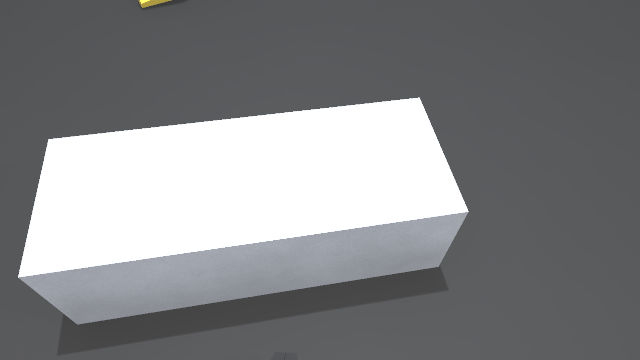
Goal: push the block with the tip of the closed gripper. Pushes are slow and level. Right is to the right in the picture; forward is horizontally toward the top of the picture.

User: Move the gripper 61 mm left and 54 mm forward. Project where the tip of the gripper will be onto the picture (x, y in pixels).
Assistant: (147, 225)

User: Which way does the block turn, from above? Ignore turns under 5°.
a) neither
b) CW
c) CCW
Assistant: b
